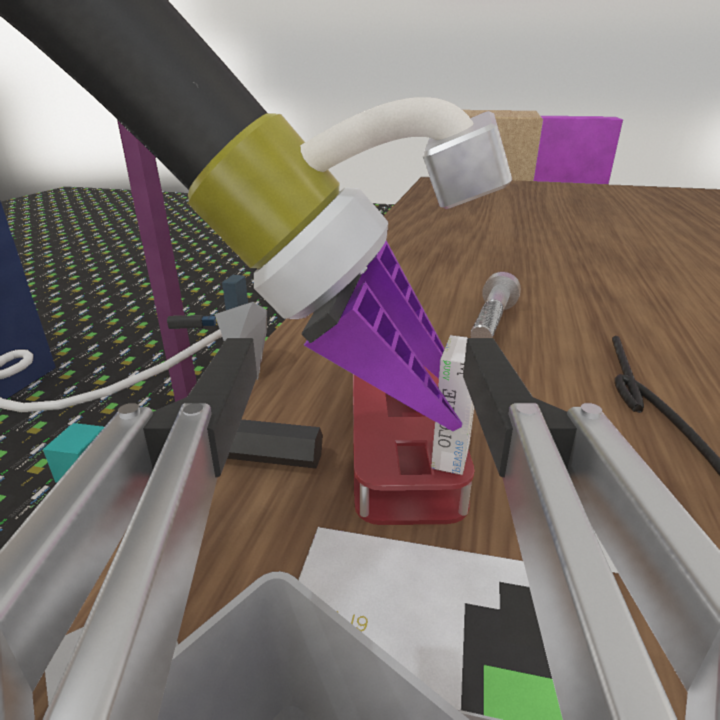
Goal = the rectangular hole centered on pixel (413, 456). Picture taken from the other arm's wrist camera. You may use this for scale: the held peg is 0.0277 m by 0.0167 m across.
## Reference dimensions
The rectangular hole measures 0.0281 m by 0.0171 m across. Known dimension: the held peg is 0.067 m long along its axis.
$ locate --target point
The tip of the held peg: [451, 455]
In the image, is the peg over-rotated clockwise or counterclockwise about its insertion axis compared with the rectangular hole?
clockwise

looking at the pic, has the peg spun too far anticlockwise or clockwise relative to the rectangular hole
clockwise

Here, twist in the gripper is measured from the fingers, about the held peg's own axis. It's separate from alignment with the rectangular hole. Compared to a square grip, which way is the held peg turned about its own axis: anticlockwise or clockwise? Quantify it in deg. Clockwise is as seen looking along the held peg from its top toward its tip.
Clockwise, 7°
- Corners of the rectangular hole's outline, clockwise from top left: [396, 441], [425, 441], [432, 473], [400, 473]
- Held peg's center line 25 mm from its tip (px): [454, 418]
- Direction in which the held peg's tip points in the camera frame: [0.00, 0.88, 0.48]
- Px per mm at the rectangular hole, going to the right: 1.8
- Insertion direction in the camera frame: [0.00, 0.88, 0.48]
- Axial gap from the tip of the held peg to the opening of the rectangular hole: 2.8 mm
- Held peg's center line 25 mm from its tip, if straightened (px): [454, 418]
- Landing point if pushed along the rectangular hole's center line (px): [450, 459]
